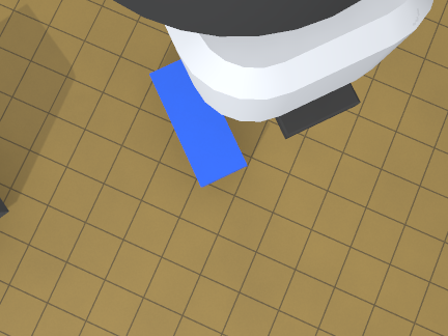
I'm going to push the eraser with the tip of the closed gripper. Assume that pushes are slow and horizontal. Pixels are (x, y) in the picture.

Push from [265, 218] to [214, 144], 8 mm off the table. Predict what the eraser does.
It slides along with almost no turn.
